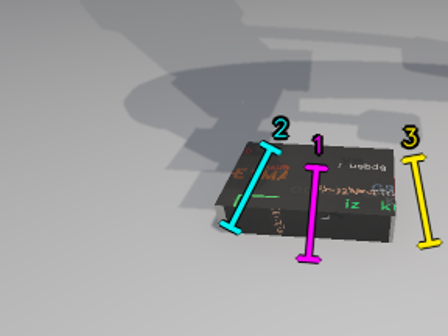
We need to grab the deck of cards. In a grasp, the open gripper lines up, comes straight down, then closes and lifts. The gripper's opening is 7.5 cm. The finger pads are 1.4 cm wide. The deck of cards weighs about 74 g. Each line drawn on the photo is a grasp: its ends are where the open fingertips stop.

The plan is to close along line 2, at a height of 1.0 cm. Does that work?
Yes.
